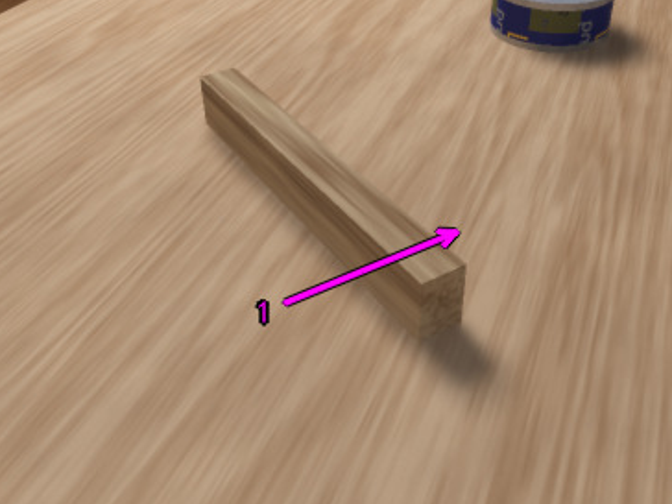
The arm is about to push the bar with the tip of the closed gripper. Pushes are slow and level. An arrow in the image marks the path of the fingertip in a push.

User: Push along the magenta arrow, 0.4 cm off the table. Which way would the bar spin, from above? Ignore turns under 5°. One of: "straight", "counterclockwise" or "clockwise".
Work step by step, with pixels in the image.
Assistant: The push goes from (286, 302) to (455, 232).
In the image, it goes mostly right.
The center of mass is at (309, 179). Projected to the push's height, it's at (310, 198).
The push's line passes below the center of mass.
Pushing right, below the center of mass, turns it counterclockwise.
Answer: counterclockwise
